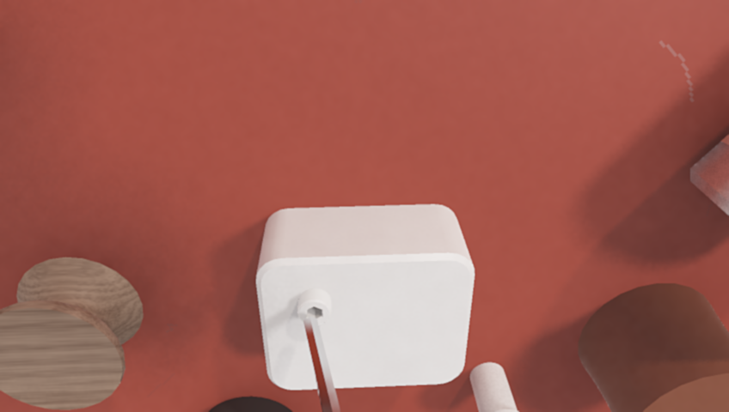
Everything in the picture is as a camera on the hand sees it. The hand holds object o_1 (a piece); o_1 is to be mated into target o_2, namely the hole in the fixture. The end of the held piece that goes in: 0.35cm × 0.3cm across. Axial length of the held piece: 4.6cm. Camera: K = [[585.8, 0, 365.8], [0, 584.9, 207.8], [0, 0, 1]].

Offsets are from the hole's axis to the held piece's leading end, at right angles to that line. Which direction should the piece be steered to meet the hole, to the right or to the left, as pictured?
It should be steered to the right.

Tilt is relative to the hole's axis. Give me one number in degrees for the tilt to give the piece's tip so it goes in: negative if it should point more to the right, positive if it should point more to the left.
-11°

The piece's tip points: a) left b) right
a

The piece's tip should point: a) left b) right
b
